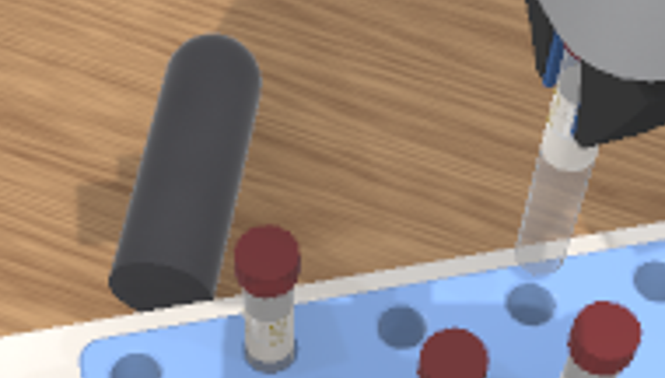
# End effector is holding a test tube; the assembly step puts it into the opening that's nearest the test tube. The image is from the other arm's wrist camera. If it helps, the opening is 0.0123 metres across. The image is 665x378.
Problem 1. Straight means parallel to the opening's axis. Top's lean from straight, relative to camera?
3.2° away from the camera.
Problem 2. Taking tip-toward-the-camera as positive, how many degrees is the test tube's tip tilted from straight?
3.2 degrees
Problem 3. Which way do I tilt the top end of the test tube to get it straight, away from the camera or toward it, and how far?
Toward the camera, 3.2 degrees
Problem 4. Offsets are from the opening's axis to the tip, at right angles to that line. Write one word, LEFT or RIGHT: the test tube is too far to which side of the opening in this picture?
LEFT
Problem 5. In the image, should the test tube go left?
No
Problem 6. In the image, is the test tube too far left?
Yes
